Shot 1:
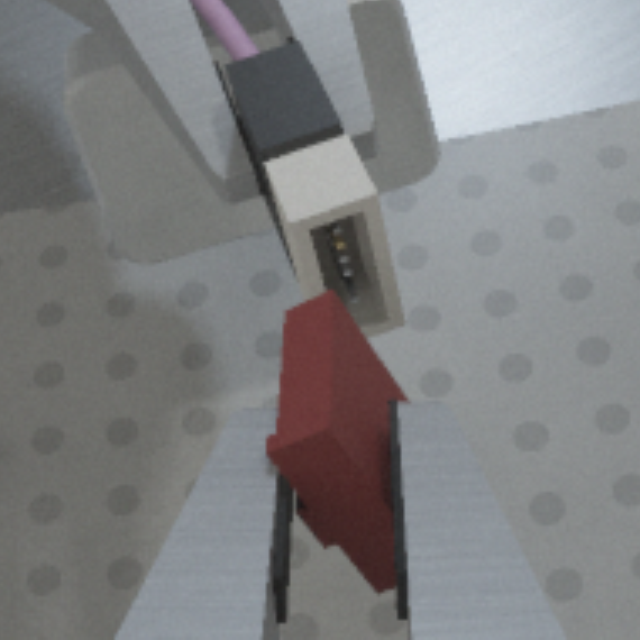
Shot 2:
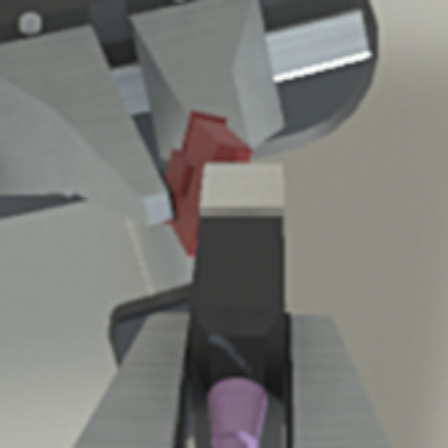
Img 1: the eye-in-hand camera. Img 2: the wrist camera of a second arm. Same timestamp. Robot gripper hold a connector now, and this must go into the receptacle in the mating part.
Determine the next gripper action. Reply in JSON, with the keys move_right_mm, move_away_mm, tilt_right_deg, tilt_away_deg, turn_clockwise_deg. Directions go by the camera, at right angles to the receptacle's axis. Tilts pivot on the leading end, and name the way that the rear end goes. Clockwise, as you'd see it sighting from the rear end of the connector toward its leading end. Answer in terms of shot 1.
{"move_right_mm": 2.8, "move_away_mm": 3.8, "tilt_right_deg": 12, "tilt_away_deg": 18, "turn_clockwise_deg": 17}
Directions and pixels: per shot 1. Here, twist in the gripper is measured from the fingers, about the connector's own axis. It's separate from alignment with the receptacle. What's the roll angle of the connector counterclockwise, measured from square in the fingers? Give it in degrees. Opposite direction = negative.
27
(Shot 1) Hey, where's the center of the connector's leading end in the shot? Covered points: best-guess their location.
[352, 361]
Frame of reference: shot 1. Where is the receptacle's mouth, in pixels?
[350, 277]
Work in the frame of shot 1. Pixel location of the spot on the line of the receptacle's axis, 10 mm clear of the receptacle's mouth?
[385, 352]
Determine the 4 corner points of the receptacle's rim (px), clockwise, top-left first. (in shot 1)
[308, 229], [363, 210], [389, 320], [338, 338]
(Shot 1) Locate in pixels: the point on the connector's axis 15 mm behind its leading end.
[354, 475]
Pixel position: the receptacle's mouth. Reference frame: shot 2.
[244, 236]
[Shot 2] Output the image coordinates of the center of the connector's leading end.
[220, 204]
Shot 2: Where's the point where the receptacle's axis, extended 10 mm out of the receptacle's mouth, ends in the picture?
[246, 190]
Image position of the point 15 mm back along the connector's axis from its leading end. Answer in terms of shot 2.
[199, 176]
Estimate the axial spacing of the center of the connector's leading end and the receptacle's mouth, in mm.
12.6 mm
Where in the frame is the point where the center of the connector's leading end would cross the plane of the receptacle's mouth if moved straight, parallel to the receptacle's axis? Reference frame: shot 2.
[216, 261]
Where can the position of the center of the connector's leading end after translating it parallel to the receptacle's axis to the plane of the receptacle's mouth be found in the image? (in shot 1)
[311, 264]
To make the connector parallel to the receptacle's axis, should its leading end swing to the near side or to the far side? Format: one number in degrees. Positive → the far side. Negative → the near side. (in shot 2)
17
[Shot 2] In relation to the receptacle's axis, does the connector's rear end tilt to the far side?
yes
